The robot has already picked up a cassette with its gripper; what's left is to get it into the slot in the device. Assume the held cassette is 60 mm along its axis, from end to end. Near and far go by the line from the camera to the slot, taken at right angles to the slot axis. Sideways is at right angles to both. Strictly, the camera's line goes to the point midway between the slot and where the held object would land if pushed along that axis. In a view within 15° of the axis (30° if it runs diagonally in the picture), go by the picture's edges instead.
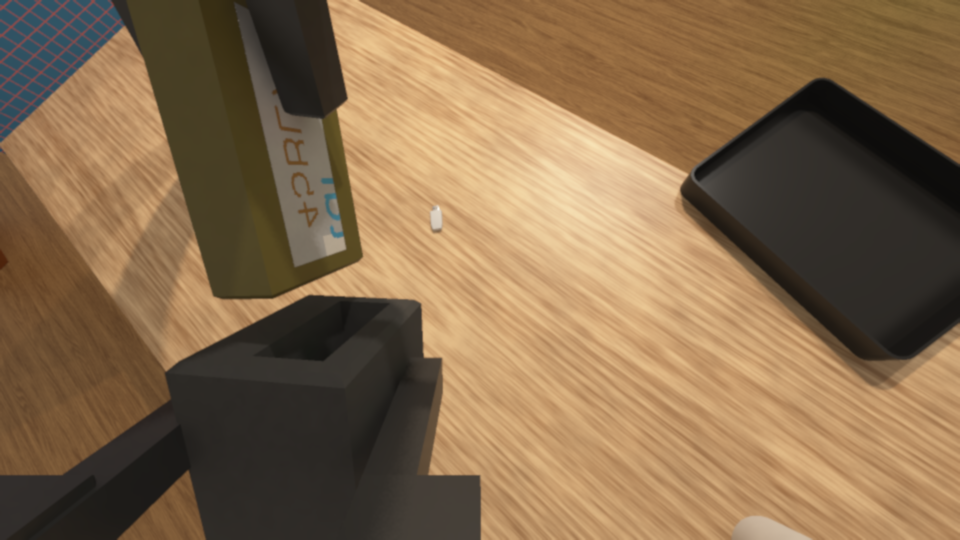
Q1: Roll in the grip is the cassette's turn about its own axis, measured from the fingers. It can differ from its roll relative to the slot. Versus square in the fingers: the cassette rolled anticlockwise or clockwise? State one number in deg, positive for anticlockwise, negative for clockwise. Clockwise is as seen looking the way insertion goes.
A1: -5

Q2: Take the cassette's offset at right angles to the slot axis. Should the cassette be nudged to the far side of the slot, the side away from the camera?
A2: No

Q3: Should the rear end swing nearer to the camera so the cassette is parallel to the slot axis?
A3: Yes

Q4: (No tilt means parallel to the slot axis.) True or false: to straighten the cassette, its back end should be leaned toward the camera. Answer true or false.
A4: true

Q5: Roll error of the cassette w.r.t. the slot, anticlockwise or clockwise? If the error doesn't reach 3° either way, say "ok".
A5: Clockwise

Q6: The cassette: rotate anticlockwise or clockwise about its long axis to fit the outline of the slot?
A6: Anticlockwise

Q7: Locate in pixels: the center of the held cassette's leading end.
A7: (301, 277)

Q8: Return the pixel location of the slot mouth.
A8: (333, 325)

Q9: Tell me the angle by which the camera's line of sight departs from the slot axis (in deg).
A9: 69

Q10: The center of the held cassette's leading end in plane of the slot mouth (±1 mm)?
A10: No

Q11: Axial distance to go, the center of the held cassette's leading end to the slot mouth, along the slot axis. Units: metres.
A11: 0.012 m

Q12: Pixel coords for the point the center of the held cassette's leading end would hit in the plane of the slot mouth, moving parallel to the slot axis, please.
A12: (307, 322)

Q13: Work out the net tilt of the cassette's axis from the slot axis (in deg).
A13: 5

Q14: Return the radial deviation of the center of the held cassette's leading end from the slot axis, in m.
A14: 0.008
